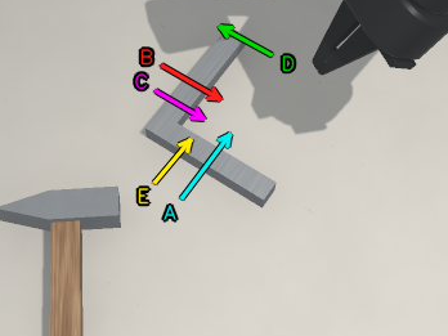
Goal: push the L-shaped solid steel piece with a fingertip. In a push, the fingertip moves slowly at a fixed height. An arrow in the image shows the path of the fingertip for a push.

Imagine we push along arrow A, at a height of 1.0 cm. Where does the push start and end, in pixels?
From (182, 198) to (229, 134)

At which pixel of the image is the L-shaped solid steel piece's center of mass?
(206, 118)

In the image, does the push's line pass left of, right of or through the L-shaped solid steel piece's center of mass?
Right of it

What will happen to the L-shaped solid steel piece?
It slides, and turns counterclockwise by about 20° (seen from above).
